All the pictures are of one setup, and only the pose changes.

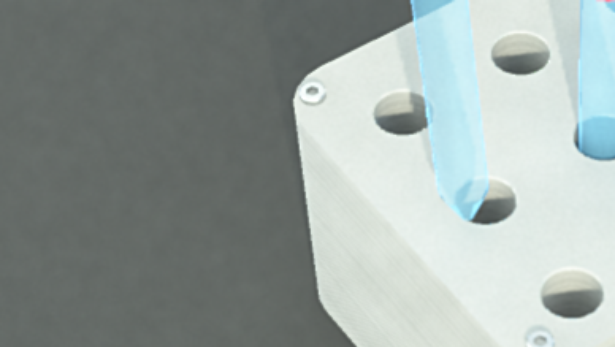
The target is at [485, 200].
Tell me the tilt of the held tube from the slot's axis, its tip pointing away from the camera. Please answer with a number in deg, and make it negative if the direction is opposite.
2

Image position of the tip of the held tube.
[466, 215]

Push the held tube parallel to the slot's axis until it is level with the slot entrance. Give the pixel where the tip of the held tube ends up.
[466, 216]

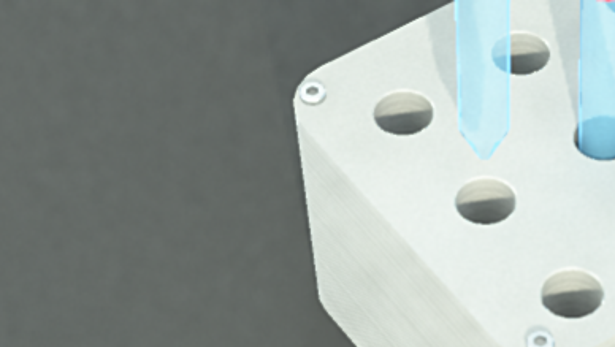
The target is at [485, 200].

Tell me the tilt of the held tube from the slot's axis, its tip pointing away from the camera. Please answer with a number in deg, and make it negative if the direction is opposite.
1

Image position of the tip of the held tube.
[484, 155]

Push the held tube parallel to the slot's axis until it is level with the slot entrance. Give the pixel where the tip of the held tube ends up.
[485, 183]

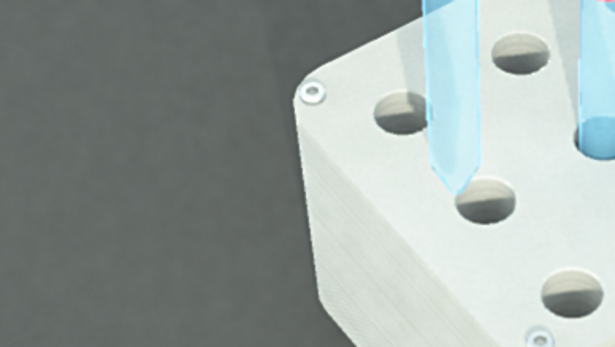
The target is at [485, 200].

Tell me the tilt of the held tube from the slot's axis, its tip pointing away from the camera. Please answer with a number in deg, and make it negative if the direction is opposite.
0

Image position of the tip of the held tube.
[456, 190]

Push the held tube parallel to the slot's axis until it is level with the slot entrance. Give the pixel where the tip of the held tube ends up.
[457, 209]

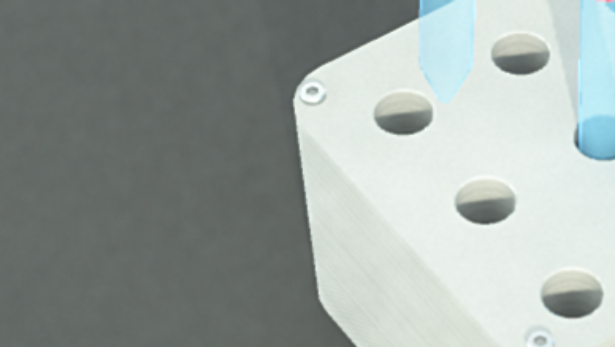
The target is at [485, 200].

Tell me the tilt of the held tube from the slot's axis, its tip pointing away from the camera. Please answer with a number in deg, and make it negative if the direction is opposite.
-5

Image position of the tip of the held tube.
[444, 99]

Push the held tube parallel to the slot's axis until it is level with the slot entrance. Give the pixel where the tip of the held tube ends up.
[451, 209]

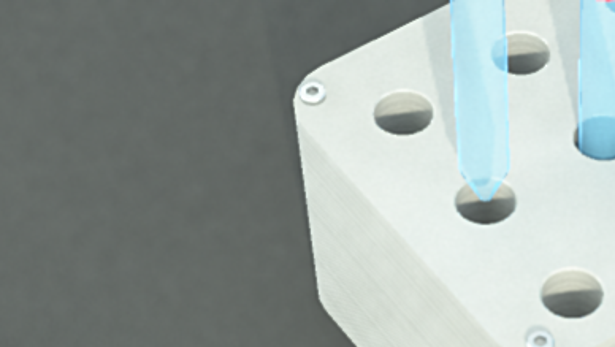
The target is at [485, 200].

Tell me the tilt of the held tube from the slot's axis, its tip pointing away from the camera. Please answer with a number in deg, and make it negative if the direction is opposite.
0

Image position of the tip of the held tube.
[485, 196]

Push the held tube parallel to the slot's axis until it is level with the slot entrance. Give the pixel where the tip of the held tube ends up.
[485, 200]

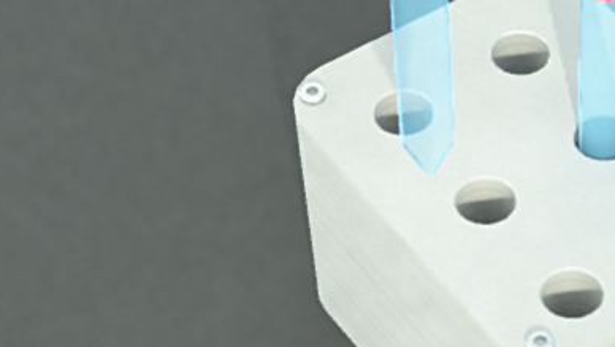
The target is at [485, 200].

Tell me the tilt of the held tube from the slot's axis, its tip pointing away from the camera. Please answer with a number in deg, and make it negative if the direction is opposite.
0

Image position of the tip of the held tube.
[429, 169]

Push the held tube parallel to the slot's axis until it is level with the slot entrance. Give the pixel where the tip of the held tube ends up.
[435, 247]

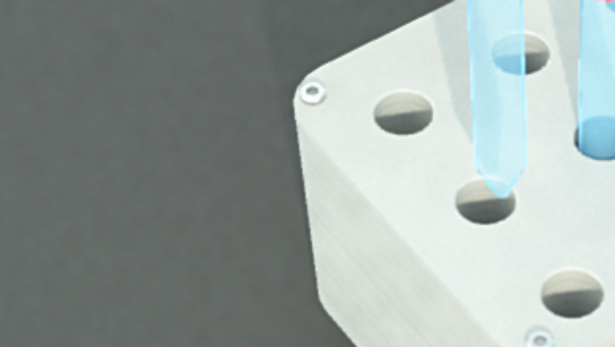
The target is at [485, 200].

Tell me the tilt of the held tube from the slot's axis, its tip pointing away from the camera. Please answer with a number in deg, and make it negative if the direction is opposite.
0

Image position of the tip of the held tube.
[501, 193]

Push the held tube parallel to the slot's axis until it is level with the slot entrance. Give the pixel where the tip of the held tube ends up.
[502, 216]
